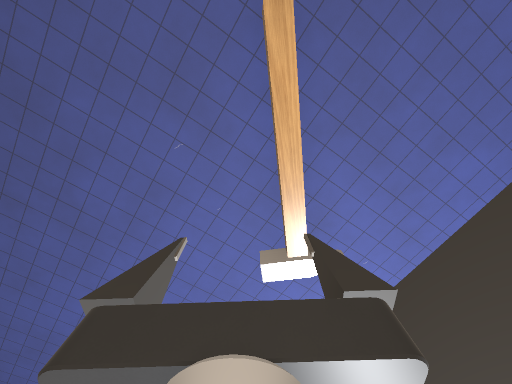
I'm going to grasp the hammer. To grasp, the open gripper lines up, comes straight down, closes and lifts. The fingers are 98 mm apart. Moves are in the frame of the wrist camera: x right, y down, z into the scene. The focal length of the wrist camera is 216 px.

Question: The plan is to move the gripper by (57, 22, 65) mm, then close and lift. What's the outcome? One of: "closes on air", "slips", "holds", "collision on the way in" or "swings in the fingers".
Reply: holds
